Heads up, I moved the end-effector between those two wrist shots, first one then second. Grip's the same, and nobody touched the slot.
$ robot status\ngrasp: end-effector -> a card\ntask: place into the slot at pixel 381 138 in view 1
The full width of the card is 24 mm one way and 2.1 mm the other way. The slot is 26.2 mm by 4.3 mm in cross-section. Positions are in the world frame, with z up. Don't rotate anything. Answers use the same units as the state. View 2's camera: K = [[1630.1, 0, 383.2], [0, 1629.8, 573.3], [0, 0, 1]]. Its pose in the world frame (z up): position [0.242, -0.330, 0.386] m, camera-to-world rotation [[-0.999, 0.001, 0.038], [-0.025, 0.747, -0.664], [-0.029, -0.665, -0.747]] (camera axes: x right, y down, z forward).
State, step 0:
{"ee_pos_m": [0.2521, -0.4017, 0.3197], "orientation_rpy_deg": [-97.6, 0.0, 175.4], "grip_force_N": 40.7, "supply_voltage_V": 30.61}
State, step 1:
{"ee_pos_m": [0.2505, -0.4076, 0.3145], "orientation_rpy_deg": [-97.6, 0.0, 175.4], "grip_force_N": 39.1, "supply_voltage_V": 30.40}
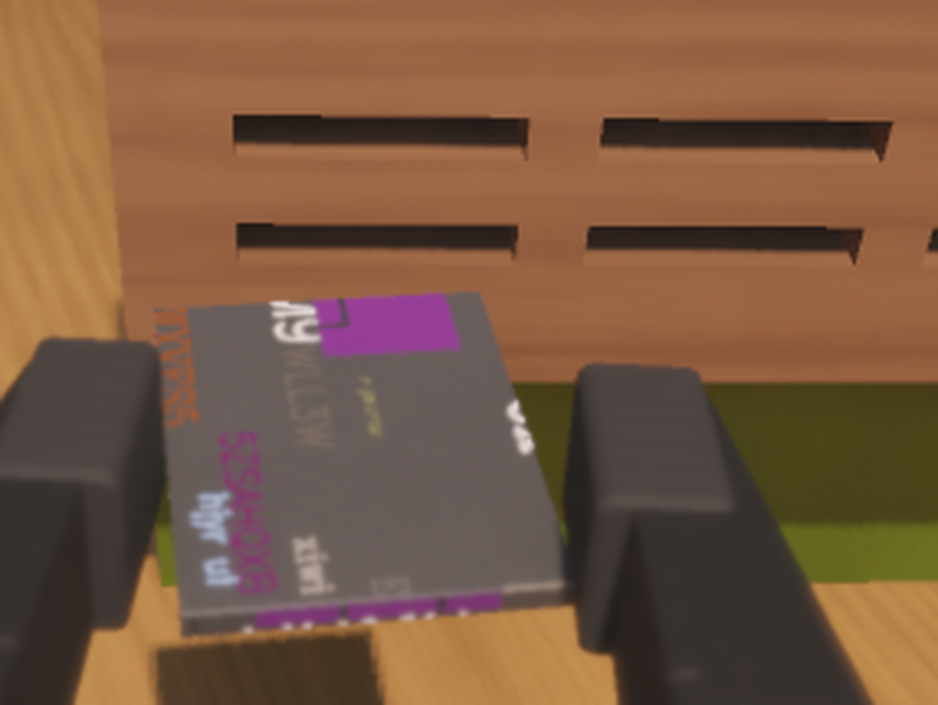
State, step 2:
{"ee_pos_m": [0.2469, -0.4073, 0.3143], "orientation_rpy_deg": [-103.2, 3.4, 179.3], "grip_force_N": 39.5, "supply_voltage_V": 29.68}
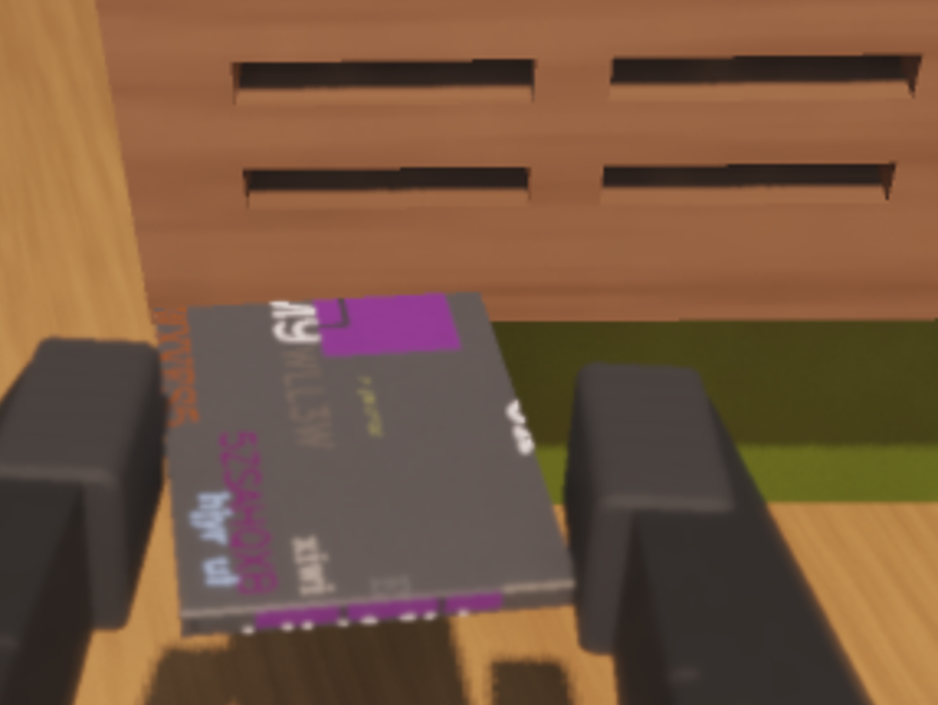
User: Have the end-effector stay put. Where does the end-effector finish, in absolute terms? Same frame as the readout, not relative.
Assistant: [0.2469, -0.4073, 0.3143]
